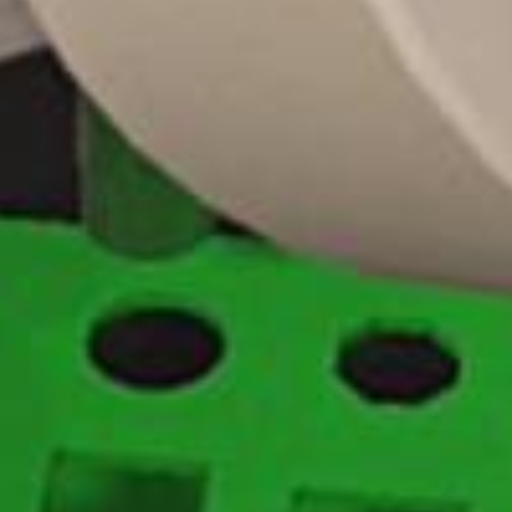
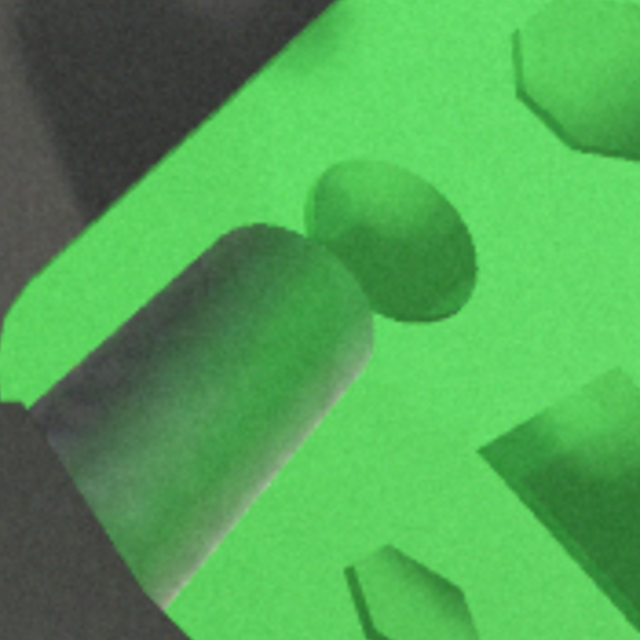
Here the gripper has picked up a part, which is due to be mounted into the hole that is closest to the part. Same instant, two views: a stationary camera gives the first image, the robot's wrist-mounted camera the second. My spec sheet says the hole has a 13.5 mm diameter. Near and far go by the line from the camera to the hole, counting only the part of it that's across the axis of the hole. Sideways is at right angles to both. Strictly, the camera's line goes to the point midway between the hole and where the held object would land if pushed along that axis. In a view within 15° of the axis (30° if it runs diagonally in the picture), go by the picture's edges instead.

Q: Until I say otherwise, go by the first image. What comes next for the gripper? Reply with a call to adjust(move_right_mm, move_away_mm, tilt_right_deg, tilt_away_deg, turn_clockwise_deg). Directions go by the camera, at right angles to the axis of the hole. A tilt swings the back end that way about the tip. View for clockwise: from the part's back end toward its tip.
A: adjust(0.4, -0.8, -1, 4, 0)
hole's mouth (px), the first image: (156, 341)
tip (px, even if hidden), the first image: (149, 219)
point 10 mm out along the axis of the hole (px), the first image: (154, 263)
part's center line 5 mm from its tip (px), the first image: (149, 181)
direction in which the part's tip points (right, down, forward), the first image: [-0.05, 0.74, 0.67]
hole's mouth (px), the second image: (387, 240)
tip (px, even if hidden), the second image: (290, 300)
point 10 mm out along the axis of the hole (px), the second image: (331, 283)
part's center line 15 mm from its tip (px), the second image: (206, 387)
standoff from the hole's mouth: 15 mm
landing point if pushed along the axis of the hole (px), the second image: (375, 235)
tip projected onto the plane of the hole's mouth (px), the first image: (152, 335)
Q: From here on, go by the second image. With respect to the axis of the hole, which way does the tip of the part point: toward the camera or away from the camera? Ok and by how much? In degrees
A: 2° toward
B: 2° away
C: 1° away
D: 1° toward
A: B
